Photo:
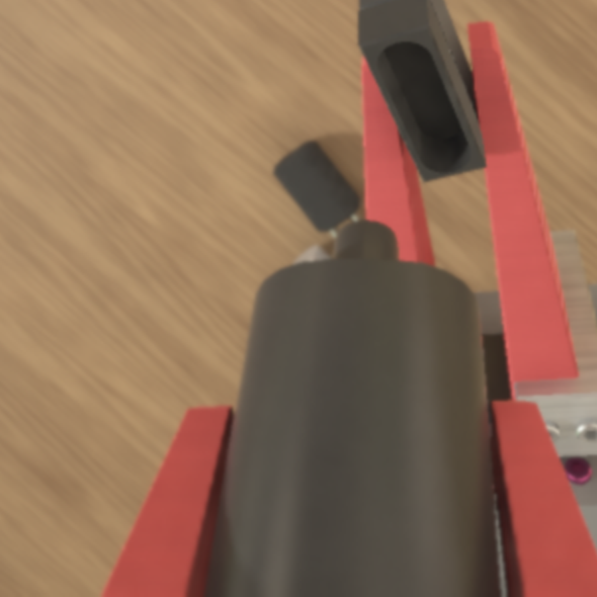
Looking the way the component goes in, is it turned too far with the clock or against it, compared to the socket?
With it
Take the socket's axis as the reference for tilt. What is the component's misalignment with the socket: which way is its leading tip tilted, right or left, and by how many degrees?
Right, 2.2 degrees
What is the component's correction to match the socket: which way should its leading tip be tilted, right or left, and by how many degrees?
Left, 2.2 degrees
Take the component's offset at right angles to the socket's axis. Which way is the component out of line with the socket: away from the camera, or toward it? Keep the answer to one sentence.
It is out of line away from the camera.
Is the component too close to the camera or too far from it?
Too far
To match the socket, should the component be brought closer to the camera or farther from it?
Closer
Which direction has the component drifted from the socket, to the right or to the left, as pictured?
It has drifted to the left.
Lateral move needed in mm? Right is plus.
8.4 mm
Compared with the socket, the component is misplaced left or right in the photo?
Left
